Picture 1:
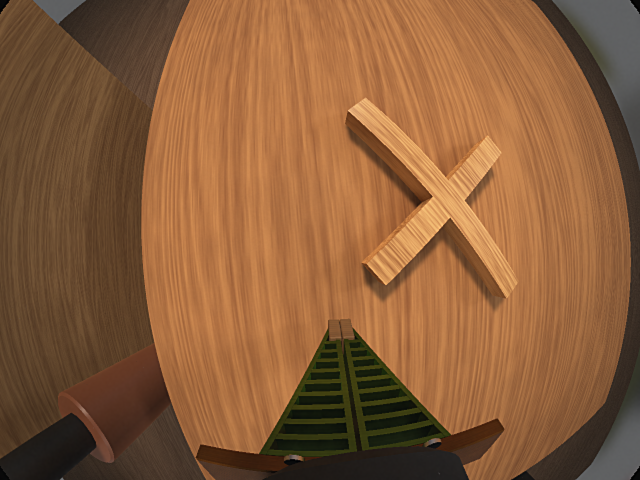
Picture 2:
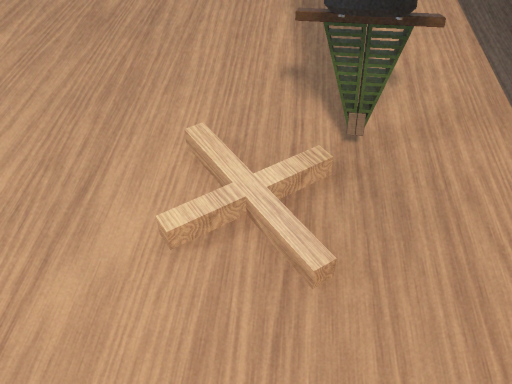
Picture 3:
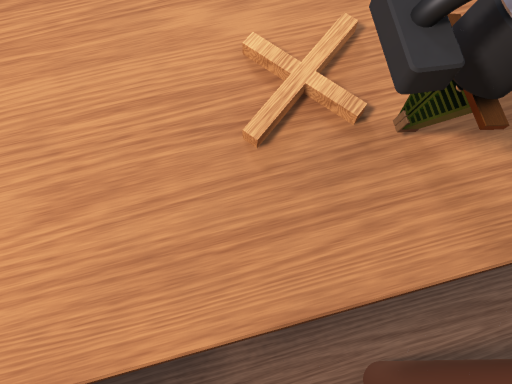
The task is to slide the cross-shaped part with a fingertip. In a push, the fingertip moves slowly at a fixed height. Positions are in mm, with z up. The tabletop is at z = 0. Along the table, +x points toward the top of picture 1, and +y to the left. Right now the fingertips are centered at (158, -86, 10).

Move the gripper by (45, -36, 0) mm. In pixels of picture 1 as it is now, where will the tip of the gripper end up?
(405, 248)

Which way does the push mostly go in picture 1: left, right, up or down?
up

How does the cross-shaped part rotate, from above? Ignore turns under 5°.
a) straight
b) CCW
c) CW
a
